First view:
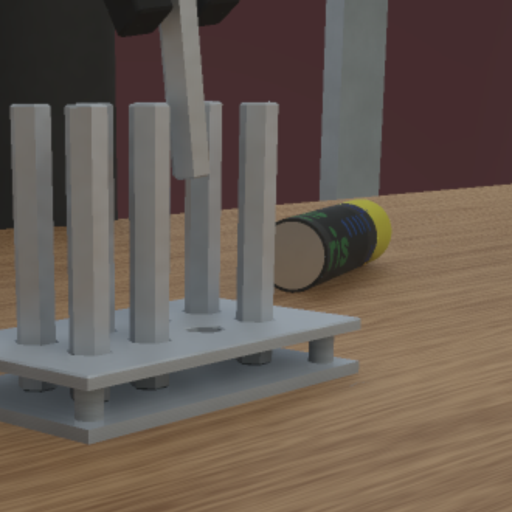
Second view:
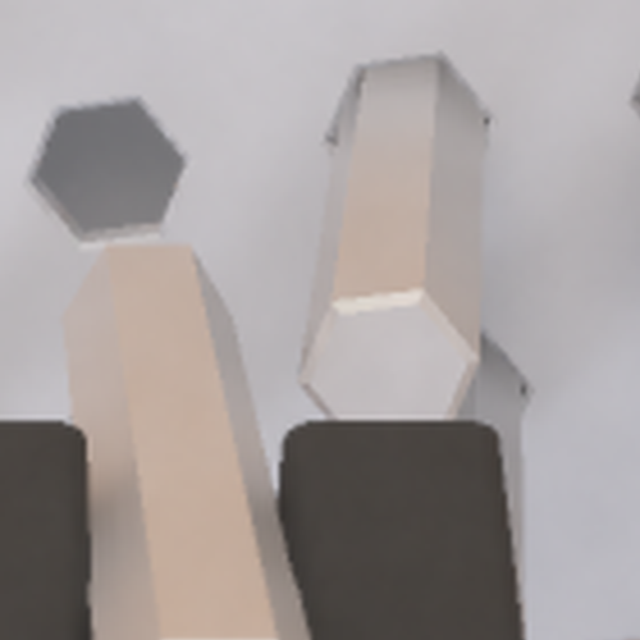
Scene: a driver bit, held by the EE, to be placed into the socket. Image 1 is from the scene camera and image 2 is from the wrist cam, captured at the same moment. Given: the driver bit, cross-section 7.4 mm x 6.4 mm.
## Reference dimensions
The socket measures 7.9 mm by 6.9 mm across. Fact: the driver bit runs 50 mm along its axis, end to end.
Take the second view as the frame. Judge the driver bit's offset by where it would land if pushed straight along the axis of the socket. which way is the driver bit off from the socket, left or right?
right

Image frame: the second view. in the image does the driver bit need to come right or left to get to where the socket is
left

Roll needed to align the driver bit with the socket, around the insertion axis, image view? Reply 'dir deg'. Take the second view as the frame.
ccw 10

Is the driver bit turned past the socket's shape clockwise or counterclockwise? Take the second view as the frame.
clockwise
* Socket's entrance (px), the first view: (204, 328)
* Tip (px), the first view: (191, 176)
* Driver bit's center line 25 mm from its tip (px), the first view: (178, 32)
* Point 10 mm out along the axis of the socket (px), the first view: (204, 276)
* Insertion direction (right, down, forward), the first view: [0.00, 0.96, 0.28]
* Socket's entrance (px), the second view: (108, 174)
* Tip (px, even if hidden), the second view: (146, 313)
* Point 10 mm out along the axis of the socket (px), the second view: (89, 224)
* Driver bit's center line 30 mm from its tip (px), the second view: (184, 535)
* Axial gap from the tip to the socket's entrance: 2.86 cm
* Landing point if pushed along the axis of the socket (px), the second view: (192, 156)
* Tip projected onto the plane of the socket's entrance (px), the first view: (190, 332)
